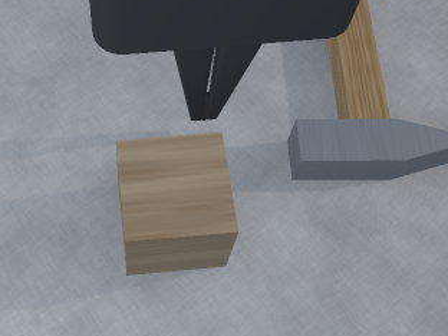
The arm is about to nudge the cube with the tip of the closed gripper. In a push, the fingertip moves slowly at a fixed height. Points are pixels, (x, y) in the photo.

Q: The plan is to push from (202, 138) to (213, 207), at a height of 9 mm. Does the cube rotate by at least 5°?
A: Yes
